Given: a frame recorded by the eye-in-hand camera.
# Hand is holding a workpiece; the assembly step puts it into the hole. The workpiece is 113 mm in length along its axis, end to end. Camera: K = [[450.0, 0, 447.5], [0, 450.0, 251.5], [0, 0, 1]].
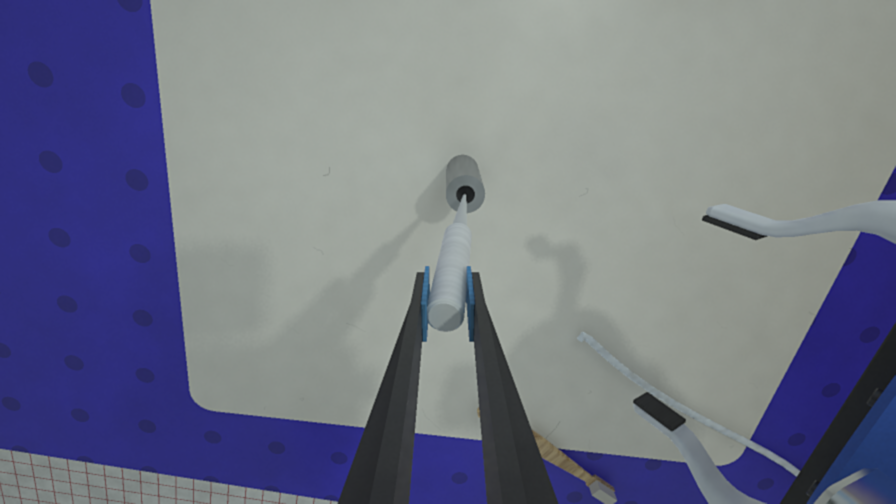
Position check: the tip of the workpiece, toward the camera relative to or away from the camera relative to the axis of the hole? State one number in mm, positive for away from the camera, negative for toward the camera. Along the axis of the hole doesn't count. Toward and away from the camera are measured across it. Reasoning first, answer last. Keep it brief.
Tip at (464, 195), hole at (465, 194)
Gap along the axis ≈ 3.0 mm
Pushed straight in, it lands at (464, 194)
Its miss has a component of 0.4 px toward the camera
Scale that way ≈ 1.88 px/mm
Offset = 0.4 / 1.88 = 0.2 mm
Answer: -0.2
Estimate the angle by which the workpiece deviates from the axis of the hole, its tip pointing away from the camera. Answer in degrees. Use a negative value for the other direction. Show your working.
Tip at (464, 195)
50 mm back along its center line: (458, 233)
If it were straight, that would be at (468, 229)
The difference has a component of 2.3 px away from the camera
At about 2.31 px/mm, that's 2.3 / 2.31 = 1.0 mm
Its rear end leans asin(1.0 / 50) = 1° that way, so its tip points toward the camera
Answer: -1
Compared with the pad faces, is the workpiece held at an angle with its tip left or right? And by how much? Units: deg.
right, 5°
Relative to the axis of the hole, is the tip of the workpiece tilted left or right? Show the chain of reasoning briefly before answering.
Tip at (464, 195)
50 mm back along its center line: (458, 233)
If it were straight, that would be at (468, 229)
The difference has a component of 10.7 px left
At about 2.46 px/mm, that's 10.7 / 2.46 = 4.3 mm
Its rear end leans asin(4.3 / 50) = 5° that way, so its tip points right
Answer: right
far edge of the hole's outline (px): (466, 203)
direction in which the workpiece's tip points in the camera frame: [0.08, -0.42, 0.91]
